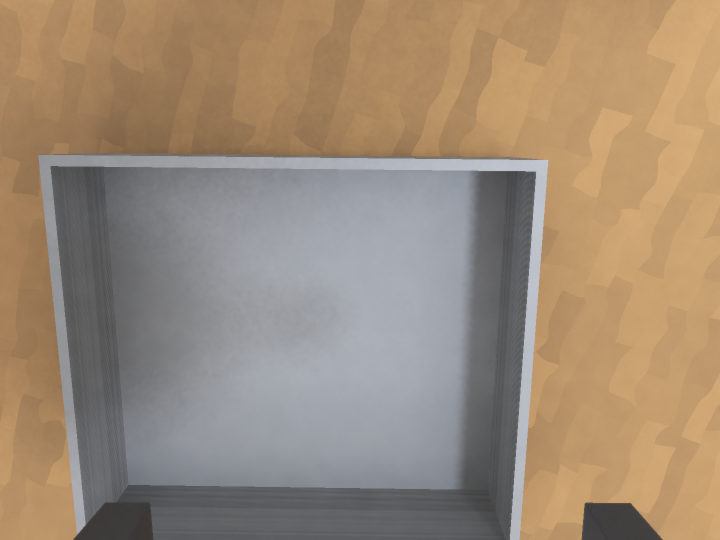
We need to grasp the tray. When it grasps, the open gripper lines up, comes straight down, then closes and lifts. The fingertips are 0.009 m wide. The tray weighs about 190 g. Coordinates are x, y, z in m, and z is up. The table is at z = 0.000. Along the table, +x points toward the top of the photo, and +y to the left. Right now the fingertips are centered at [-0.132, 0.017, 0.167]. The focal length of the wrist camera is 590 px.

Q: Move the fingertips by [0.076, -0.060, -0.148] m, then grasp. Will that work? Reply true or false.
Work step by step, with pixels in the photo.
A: Open fingertips: [418, 124] and [614, 123]
Their height above the table: 0.019 m
Way in: clear.
Between the pads: nothing. They close 0.008 m to the side of it.
Answer: false

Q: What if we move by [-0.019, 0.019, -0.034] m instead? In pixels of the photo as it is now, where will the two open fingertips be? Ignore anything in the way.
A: [131, 506] and [448, 506]

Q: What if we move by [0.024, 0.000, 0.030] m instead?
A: [52, 504] and [685, 504]

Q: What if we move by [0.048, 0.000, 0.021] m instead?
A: [68, 301] and [670, 299]
